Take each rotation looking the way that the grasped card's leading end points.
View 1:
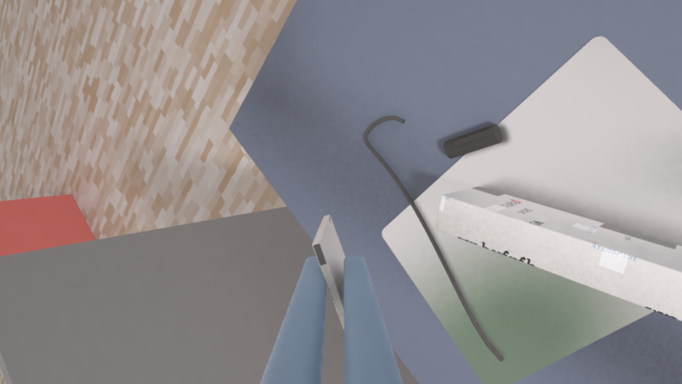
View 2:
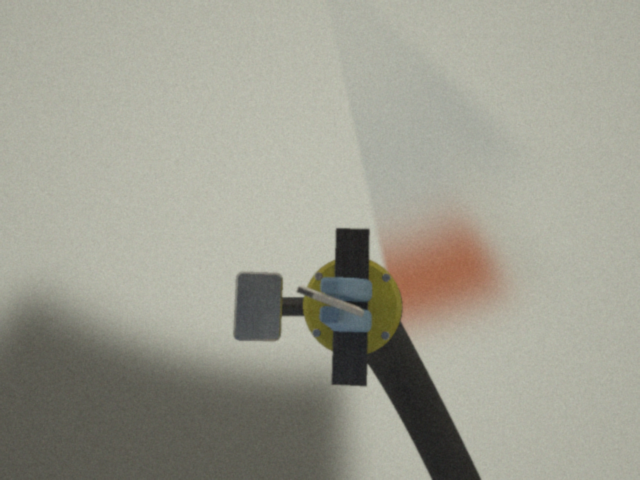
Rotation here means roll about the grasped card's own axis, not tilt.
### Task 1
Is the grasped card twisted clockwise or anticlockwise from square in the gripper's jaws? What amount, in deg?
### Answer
Anticlockwise, 19°
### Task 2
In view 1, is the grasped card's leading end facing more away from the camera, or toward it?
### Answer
Away
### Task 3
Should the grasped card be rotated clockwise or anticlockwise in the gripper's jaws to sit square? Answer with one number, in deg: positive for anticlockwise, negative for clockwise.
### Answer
-19
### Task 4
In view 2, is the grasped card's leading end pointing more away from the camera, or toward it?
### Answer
Toward
